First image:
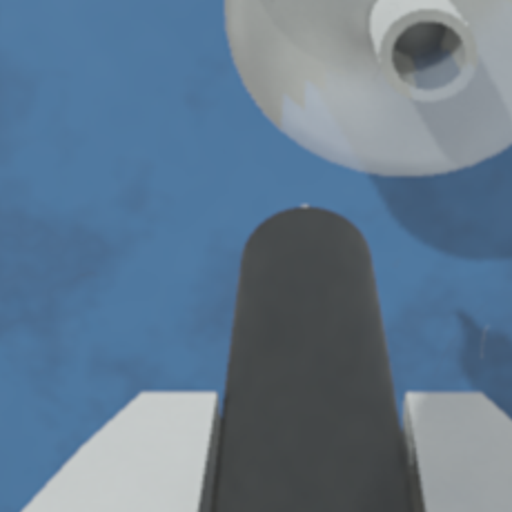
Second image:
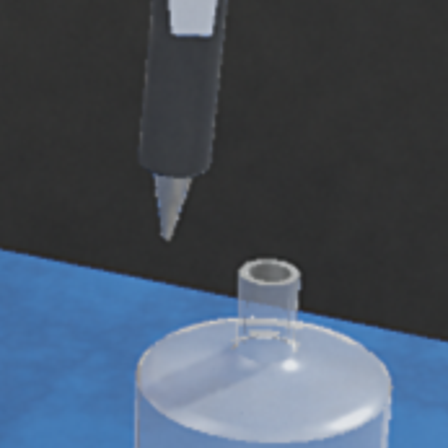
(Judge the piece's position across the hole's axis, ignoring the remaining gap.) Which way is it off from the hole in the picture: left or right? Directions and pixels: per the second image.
Left
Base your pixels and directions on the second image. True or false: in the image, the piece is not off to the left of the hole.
False
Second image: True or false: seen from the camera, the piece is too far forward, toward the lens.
False
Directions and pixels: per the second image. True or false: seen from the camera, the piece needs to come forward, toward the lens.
True
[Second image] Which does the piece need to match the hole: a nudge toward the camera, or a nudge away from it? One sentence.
It needs a nudge toward the camera.
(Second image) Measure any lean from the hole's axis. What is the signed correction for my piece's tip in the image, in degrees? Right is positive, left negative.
3°
